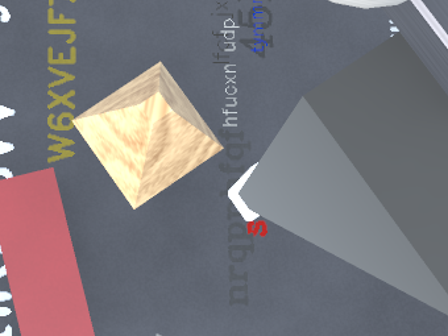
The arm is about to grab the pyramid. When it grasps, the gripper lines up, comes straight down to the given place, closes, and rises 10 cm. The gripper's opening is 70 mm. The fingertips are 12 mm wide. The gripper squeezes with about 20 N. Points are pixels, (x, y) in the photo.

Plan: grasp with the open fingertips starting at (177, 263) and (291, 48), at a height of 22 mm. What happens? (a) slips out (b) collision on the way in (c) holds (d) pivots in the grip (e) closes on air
e
